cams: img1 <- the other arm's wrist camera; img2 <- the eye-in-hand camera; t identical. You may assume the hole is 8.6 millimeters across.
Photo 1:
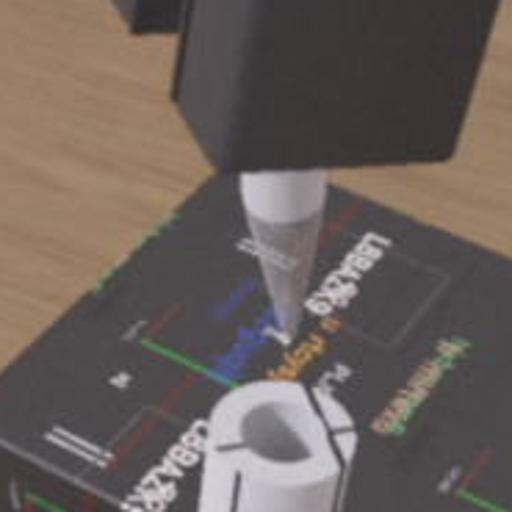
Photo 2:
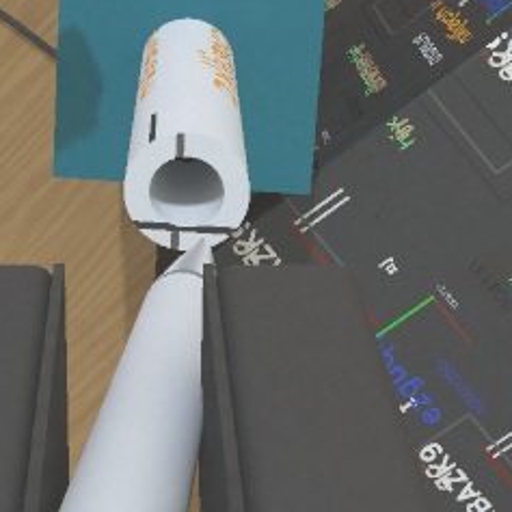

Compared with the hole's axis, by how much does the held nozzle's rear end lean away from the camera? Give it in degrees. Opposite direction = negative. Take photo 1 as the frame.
-11
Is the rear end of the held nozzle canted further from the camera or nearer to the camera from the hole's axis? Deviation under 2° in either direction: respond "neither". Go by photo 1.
nearer
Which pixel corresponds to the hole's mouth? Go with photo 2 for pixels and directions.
(186, 192)
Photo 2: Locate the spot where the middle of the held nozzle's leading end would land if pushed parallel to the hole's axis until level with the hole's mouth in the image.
(202, 192)
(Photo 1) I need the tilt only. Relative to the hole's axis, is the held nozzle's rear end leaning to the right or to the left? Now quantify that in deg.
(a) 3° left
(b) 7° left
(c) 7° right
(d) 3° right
b
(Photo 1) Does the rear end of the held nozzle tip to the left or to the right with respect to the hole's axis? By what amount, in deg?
7° left
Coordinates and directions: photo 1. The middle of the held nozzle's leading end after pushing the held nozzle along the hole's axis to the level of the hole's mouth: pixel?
(276, 419)
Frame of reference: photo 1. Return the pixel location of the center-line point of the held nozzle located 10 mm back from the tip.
(286, 259)
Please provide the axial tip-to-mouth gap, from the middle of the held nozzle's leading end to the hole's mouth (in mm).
11.4
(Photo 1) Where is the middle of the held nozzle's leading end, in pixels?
(289, 332)
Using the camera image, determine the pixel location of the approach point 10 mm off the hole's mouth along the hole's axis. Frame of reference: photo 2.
(186, 236)
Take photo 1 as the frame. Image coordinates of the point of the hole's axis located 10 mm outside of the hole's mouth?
(294, 356)
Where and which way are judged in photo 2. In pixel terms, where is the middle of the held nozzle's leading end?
(203, 244)
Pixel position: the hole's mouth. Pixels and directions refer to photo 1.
(282, 431)
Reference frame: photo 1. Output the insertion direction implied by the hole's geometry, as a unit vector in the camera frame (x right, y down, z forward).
[-0.05, 0.65, 0.76]
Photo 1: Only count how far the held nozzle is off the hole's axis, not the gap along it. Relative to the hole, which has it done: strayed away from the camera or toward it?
away
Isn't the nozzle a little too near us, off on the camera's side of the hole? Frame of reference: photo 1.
No
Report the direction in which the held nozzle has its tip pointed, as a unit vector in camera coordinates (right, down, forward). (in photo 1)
[0.11, 0.52, 0.85]
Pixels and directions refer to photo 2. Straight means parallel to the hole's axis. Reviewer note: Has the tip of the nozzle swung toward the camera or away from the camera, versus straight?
The tip has swung 11° away from the camera.
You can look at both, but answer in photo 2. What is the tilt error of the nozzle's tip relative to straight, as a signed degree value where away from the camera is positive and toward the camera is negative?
+11°
